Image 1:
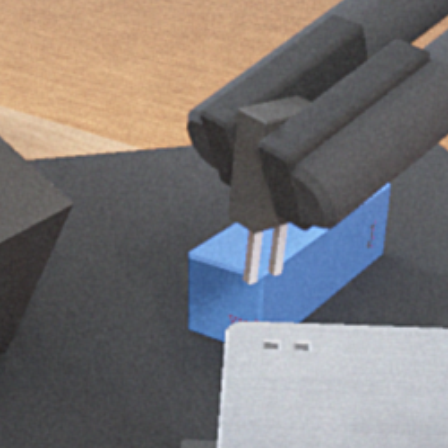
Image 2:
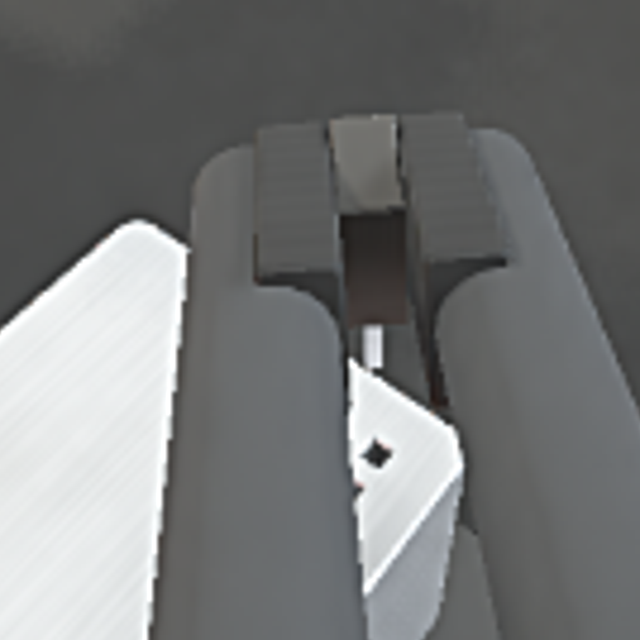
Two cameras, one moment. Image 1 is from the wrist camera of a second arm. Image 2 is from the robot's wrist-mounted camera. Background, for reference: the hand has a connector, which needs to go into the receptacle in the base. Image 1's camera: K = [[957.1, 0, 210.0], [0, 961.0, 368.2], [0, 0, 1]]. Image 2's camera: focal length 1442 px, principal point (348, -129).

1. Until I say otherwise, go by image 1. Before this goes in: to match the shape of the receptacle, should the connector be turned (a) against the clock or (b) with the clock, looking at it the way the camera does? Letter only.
b
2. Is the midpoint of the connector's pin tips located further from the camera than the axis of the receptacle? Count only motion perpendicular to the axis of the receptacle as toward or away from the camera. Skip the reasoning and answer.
no
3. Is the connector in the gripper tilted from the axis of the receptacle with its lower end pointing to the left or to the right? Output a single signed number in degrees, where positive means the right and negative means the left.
-4
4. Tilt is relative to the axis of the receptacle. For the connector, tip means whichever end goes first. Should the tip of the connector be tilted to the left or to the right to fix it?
The tip should be tilted to the right.
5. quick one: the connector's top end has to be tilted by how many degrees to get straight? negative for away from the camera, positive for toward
-3°
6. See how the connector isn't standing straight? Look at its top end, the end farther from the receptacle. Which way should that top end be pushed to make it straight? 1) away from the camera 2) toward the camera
1
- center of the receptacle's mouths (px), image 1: (286, 345)
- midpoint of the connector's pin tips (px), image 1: (262, 276)
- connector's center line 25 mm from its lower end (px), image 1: (281, 121)
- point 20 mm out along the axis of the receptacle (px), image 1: (294, 234)
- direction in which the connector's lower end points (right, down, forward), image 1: [-0.08, 0.81, 0.58]
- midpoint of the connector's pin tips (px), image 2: (371, 339)
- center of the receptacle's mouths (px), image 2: (362, 470)
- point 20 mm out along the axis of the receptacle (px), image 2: (374, 353)
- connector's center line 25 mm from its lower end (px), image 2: (366, 175)
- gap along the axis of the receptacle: 14 mm
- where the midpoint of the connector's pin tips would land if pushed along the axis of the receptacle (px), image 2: (363, 421)
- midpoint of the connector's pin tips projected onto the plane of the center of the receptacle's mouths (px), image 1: (258, 354)
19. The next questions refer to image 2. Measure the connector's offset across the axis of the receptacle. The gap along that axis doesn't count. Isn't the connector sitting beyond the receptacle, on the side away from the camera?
Yes
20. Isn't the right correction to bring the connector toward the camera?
Yes
